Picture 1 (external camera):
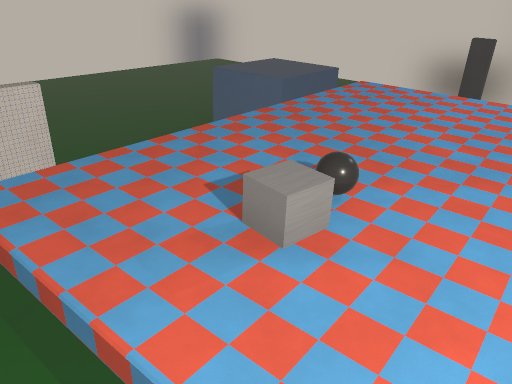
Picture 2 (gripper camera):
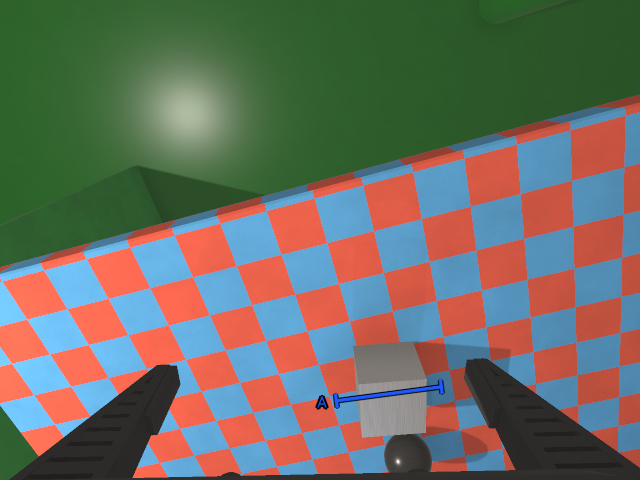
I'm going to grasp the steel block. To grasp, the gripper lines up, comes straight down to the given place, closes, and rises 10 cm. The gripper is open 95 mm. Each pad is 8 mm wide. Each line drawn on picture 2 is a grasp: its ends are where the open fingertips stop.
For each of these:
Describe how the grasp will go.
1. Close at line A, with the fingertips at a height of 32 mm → It's held firmly, and lifts cleanly.
